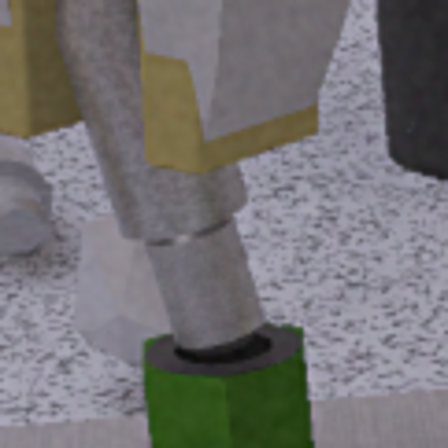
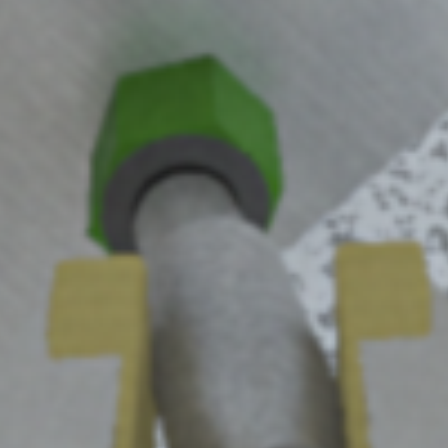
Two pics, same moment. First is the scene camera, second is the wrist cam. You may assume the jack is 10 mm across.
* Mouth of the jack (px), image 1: (223, 348)
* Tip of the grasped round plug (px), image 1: (224, 341)
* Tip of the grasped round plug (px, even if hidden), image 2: (183, 215)
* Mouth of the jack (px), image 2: (185, 210)
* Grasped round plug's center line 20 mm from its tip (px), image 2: (223, 330)
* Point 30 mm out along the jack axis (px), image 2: (195, 445)
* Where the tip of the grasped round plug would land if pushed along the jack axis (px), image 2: (183, 210)
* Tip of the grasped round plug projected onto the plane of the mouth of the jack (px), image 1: (224, 348)
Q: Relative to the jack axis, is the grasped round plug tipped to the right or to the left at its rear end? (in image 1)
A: Left
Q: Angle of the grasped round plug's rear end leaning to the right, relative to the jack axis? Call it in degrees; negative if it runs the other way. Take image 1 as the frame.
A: -11
